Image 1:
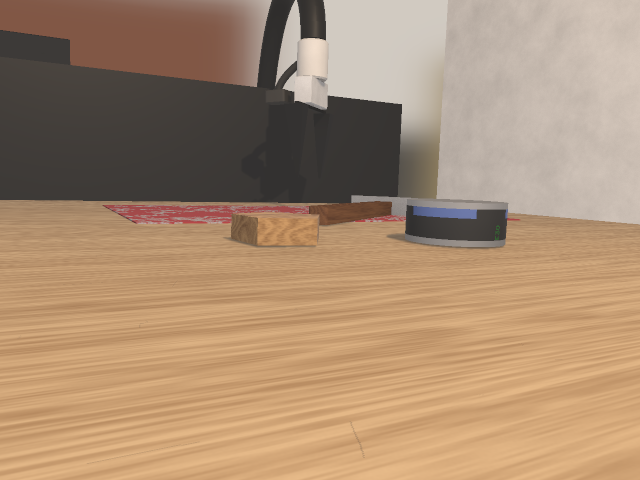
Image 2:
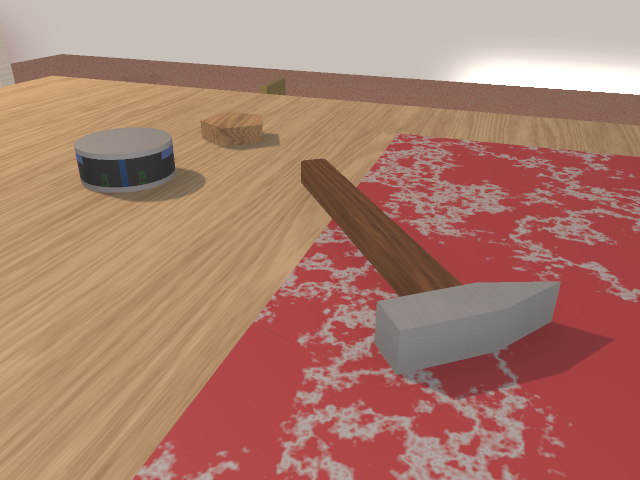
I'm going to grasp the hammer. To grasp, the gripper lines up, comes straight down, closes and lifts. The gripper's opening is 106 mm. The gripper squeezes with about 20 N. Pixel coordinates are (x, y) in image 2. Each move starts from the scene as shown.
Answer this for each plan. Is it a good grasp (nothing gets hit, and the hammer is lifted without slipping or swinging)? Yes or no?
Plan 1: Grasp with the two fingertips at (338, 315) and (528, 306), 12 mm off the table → No
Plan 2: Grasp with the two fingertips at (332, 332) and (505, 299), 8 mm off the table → Yes
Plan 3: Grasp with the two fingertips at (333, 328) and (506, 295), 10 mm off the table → Yes
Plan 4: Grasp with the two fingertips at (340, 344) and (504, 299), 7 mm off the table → Yes
